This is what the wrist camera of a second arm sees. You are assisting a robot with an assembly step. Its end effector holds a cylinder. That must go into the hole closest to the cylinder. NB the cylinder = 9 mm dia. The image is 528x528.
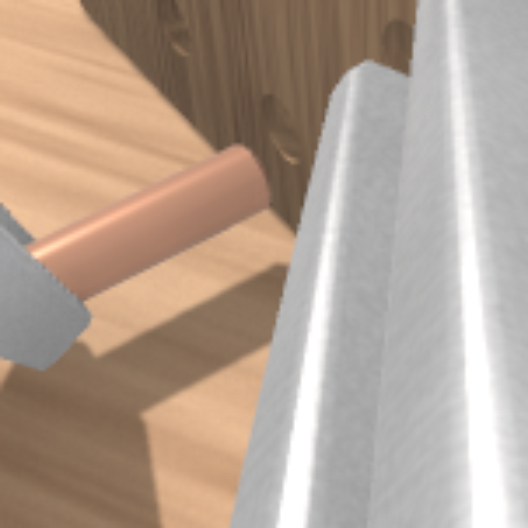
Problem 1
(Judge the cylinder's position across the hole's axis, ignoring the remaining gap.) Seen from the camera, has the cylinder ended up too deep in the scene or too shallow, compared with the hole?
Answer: Too deep
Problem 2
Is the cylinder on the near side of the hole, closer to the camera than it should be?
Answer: No
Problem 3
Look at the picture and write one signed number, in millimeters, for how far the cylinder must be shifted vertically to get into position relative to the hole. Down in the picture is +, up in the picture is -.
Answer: -3.8 mm
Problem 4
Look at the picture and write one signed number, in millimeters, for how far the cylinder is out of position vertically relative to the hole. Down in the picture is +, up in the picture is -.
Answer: +3.8 mm
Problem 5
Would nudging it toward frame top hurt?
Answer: No
